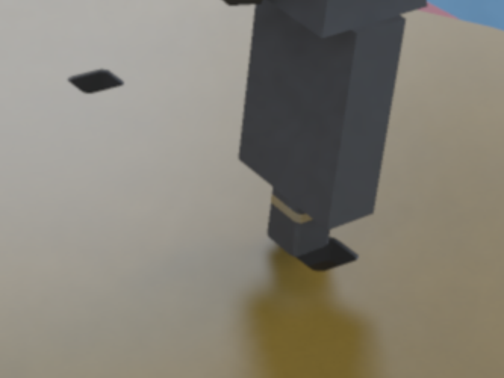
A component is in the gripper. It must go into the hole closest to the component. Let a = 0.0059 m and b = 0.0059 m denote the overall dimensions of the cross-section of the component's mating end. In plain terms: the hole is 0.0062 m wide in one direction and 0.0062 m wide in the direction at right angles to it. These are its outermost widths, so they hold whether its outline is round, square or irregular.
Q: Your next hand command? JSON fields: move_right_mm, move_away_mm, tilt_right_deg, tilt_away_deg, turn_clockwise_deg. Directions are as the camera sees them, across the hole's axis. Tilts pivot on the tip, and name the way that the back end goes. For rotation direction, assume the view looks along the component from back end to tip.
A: {"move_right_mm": 3.3, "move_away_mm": -2.1, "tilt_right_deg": -5, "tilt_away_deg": 5, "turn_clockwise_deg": 5}
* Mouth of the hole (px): (324, 253)
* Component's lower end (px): (297, 239)
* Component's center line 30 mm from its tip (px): (327, 21)
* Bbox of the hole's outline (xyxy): [288, 236, 360, 272]
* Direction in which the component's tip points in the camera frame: [-0.09, 0.79, 0.60]
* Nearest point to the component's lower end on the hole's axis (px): (324, 248)
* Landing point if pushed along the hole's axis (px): (297, 244)
